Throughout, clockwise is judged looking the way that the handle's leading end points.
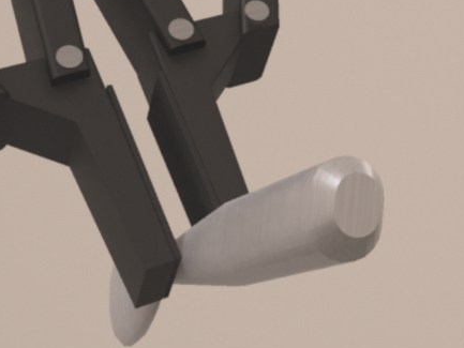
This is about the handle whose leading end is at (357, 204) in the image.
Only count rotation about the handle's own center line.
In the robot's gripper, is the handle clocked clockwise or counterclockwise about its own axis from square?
Counterclockwise
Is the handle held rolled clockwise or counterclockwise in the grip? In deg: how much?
Counterclockwise, 24°
